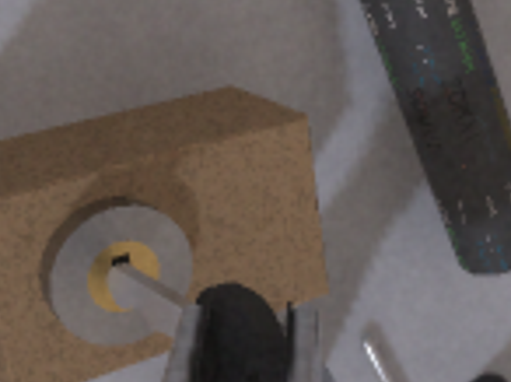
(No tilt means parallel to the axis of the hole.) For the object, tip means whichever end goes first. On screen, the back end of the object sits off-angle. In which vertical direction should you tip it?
Down
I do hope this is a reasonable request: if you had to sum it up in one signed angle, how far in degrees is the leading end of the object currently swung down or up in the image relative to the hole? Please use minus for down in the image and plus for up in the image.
-2°
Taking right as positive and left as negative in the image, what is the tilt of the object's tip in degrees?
-5°
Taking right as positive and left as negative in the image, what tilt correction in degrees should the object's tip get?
5°
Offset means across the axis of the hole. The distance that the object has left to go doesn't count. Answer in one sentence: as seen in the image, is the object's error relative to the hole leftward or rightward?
Its error is leftward.
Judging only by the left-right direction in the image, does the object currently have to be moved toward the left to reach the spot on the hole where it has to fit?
No
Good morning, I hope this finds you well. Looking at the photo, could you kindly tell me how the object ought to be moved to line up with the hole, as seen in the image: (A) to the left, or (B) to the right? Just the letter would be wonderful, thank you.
B
